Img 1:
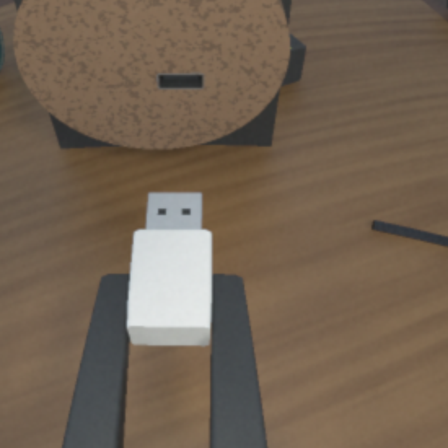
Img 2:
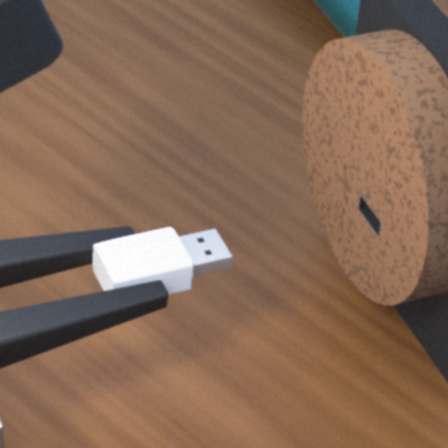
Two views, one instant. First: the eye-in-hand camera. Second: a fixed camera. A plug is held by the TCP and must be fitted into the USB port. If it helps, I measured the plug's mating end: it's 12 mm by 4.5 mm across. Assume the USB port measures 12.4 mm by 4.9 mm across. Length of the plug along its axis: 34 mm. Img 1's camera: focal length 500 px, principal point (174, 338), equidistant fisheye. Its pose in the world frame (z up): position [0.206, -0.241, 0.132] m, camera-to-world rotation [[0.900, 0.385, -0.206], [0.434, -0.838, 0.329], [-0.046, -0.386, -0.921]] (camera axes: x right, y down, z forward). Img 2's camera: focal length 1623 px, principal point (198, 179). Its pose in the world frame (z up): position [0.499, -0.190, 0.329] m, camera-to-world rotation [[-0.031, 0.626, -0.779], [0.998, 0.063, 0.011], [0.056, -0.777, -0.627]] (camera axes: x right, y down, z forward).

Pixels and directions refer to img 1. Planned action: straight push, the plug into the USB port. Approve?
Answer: Yes. It's lined up and straight, so guide it straight in.
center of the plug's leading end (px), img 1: (175, 198)
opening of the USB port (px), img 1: (180, 81)
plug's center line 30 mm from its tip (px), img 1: (170, 316)
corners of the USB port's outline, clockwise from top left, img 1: (158, 74), (202, 74), (202, 87), (159, 88)
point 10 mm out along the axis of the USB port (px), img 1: (179, 103)
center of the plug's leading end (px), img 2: (223, 248)
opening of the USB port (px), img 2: (369, 215)
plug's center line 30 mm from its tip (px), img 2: (118, 271)
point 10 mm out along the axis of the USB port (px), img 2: (337, 222)
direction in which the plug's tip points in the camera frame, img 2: [0.93, -0.19, 0.32]
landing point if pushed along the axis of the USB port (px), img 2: (369, 215)
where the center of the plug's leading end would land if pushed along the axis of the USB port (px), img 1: (180, 80)
